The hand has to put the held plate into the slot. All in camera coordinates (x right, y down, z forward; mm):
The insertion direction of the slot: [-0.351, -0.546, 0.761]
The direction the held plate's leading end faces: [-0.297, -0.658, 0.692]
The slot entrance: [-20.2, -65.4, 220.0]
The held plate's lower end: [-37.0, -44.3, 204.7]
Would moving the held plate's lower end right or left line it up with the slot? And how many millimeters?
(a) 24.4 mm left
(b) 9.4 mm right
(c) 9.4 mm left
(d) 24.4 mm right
d
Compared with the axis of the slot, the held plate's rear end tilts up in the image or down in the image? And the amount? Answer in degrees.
7.6 degrees down
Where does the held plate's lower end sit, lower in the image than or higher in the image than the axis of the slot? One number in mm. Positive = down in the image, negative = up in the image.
8.2
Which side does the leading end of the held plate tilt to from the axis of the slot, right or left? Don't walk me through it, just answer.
Right
